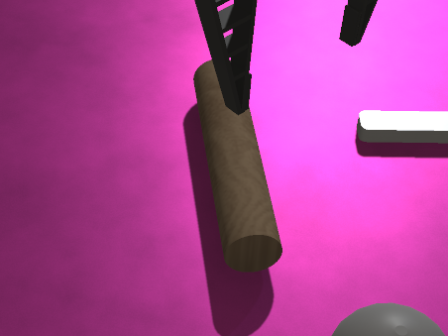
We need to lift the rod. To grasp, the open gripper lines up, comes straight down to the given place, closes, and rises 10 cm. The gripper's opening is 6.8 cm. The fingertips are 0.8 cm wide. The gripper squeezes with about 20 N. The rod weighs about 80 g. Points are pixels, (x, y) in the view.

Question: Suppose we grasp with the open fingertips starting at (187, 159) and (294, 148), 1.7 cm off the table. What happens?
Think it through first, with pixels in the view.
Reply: Way in: clear.
The fingers overlap it by 1.6 cm from their tips.
Width at the pads: 3.2 cm
Once gripped, the pads press on it head-on.
Weight: about 80 g
Center of mass: (233, 157), 0.2 cm horizontally from the middle of where it's gripped
The pads can hold that.
Answer: It's held firmly, and lifts cleanly.
